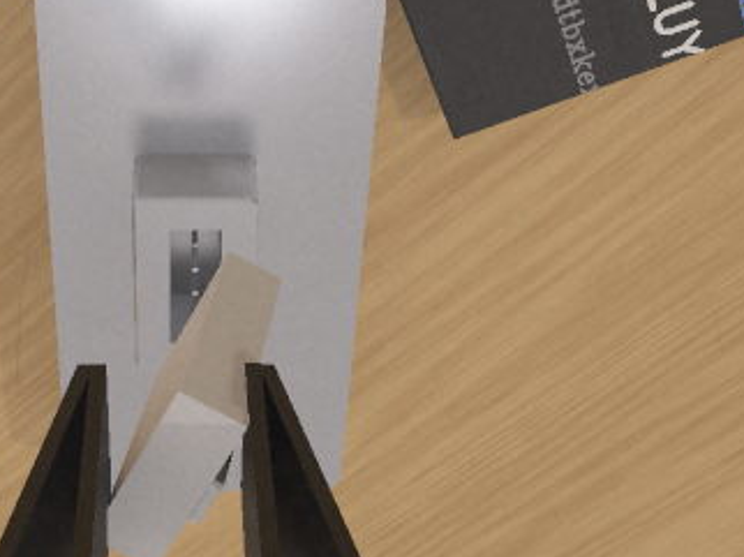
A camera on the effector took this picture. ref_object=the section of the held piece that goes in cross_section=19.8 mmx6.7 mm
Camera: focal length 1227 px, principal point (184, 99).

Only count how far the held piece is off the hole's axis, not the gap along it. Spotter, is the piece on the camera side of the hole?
Yes
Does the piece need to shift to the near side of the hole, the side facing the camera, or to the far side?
far
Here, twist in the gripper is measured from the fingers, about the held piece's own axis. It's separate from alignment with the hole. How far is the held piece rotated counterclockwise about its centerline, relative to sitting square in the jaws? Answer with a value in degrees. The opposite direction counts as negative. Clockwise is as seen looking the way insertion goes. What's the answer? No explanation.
-25
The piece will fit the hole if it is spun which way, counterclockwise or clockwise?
counterclockwise
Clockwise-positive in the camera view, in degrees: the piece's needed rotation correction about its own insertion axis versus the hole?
-24°
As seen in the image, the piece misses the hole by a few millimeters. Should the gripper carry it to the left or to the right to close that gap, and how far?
To the left, 2.7 mm
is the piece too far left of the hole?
no
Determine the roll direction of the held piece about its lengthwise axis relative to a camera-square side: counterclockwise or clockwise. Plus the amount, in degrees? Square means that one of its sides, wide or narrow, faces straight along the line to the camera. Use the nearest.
Clockwise, 10°
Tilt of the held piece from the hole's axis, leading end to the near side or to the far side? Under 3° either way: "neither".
Far side
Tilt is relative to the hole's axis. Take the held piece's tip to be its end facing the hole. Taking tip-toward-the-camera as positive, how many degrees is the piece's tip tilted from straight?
-7 degrees
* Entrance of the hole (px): (195, 288)
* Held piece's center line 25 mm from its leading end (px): (170, 471)
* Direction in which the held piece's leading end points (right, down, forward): [0.21, -0.40, 0.89]
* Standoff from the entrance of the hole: 23.6 mm
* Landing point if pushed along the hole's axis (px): (212, 205)
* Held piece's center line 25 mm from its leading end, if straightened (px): (226, 498)
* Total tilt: 14°
